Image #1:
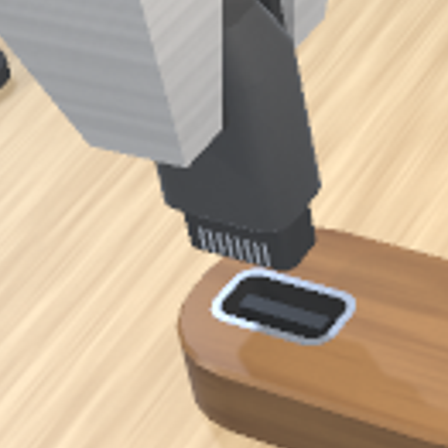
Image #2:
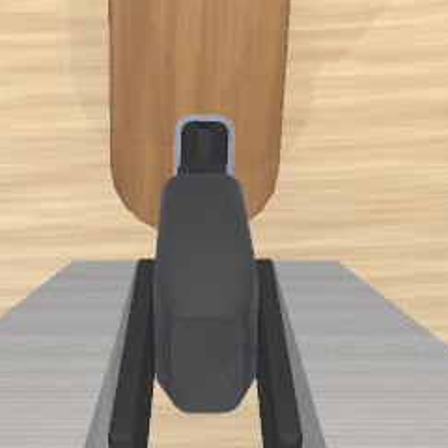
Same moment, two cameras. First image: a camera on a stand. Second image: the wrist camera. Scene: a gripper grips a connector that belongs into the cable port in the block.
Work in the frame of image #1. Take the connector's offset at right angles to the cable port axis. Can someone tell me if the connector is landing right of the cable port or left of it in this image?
It's landing left of it.

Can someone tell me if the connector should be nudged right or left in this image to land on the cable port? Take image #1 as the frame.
It should be nudged right.

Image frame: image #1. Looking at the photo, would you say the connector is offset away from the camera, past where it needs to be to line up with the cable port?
Yes

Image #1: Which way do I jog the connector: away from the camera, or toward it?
toward

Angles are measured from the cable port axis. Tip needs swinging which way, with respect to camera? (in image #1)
Toward the camera.

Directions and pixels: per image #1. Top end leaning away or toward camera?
toward

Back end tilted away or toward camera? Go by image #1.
toward
